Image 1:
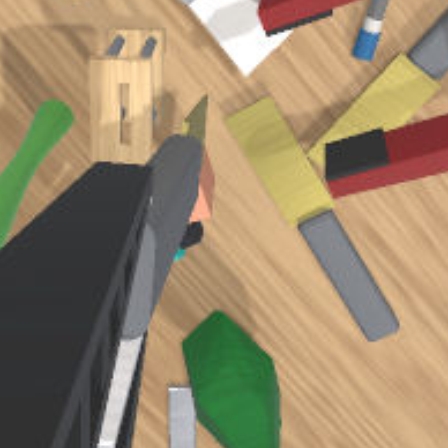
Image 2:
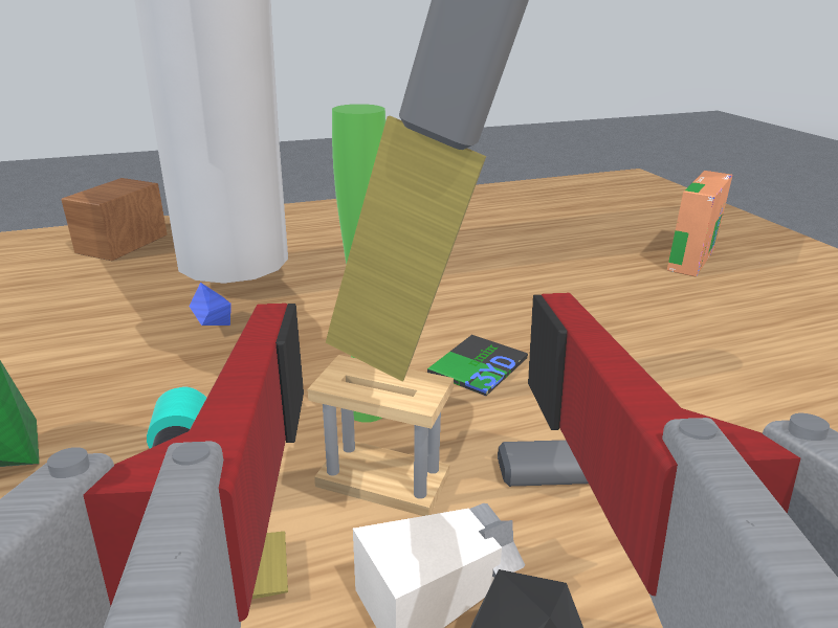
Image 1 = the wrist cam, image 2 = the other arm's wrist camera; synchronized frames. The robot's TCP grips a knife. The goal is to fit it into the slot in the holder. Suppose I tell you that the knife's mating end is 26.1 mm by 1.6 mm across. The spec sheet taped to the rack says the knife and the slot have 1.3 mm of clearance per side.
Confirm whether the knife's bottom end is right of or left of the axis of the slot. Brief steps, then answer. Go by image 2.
Tip at [364, 361], slot at [378, 385]
Gap along the axis ≈ 33.6 mm
Pushed straight in, it lands at [366, 451]
Its miss has a component of 13.2 px left
Scale that way ≈ 2.92 px/mm
Offset = 13.2 / 2.92 = 4.5 mm
So: Left
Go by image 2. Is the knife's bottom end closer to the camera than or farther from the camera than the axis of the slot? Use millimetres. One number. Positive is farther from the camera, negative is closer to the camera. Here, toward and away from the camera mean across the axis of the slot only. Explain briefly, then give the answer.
Image 2: tip at [364, 361], slot at [378, 385]
Image 1: tip at [204, 128], slot at [124, 114]
Let g be the gap along the axis, d the offset away from image 2's camera, and s the offset to the right in image 2
s ≈ -4.5 mm
In image 2 it looks 7.2 mm out along the axis: 0.83 g + 0.55 d + 0.01 s = 7.2
In image 1 it looks 29.5 mm across the axis (right is positive): -0.7 d - 0.71 s = 29.5
Solving: g = 33.6 mm, d = -37.6 mm
So: -37.6
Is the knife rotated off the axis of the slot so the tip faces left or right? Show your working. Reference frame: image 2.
Tip at [364, 361]
50 mm back along its center line: [413, 208]
If it were straight, that would be at [359, 196]
The difference has a component of 53.2 px right
At about 3.9 px/mm, that's 53.2 / 3.9 = 13.6 mm
Its tail end leans asin(13.6 / 50) = 16° that way, so its tip points left
So: Left
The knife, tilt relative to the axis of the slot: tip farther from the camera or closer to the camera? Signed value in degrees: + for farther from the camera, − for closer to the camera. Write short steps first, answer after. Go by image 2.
If it were straight, the knife would be seen about 59° from end-on
It's seen about 55° from end-on
Its tail end leans 59 - 55 = 4° closer to the camera, so its tip points farther from the camera
So: 4
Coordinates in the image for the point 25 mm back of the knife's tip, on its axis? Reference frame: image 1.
[197, 140]
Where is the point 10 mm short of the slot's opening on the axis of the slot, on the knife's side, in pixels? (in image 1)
[120, 124]
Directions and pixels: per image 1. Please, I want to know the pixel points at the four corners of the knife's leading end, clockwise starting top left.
[206, 94], [208, 94], [202, 163], [200, 163]
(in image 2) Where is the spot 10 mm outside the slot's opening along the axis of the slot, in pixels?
[378, 362]
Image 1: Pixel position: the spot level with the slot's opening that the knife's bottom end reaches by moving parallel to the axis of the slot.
[209, 94]
